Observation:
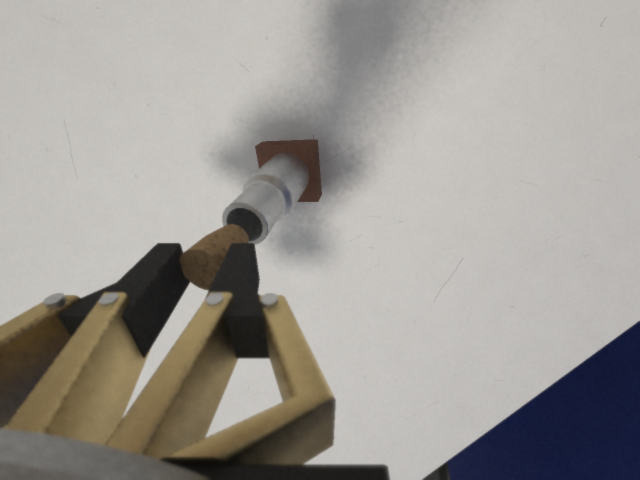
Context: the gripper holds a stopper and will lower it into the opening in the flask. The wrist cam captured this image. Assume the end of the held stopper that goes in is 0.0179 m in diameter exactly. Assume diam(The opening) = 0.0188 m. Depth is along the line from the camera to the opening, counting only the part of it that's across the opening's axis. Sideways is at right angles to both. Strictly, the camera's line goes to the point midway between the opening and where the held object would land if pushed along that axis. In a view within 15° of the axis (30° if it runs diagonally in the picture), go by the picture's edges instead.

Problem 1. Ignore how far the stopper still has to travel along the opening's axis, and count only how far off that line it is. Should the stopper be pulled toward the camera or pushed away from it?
pushed

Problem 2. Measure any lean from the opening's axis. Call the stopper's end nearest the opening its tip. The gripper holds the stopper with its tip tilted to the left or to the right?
The tip is tilted to the right.
